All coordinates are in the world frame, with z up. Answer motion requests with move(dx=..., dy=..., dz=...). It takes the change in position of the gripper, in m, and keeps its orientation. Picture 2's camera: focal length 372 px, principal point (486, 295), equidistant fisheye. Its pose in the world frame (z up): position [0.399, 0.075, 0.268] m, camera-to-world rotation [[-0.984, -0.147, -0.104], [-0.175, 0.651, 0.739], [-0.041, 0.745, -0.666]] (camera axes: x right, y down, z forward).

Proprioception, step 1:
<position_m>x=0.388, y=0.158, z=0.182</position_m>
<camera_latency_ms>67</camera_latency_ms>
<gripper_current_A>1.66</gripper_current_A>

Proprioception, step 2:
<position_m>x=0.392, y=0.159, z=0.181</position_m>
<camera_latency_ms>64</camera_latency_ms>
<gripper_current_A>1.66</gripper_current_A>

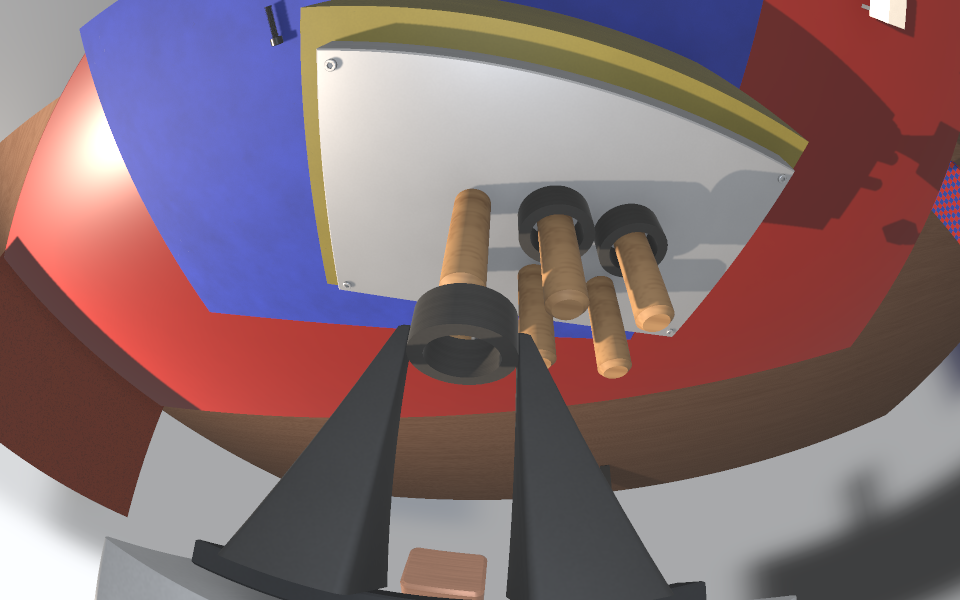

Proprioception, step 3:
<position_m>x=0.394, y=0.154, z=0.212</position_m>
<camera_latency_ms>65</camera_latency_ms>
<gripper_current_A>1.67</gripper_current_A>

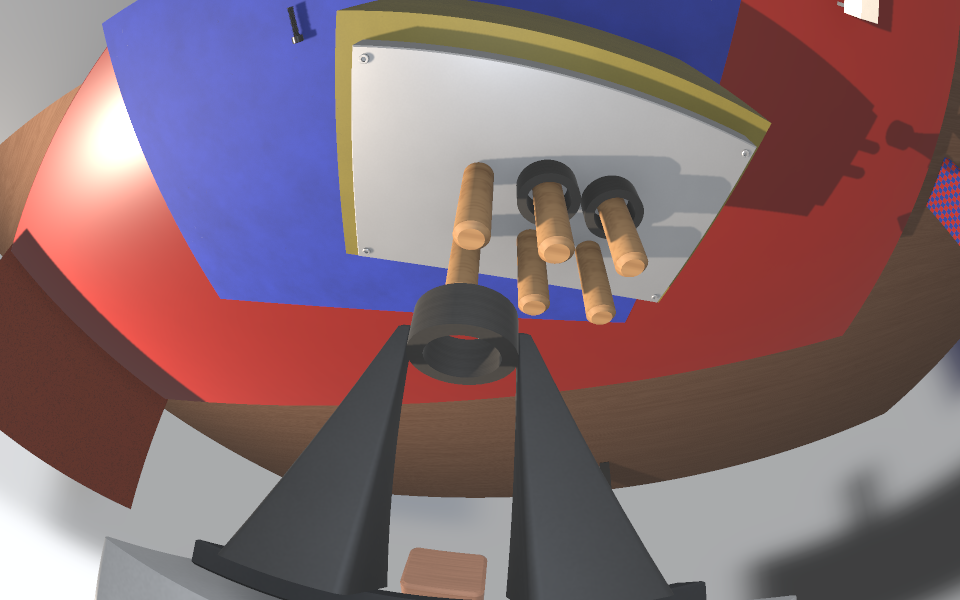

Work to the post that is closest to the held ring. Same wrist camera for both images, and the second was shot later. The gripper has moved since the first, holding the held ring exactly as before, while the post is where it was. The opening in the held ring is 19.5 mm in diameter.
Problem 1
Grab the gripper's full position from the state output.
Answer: x=0.394, y=0.154, z=0.212
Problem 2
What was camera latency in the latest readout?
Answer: 65 ms
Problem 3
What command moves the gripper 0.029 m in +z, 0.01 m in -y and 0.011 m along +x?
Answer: move(dx=0.011, dy=-0.010, dz=0.029)
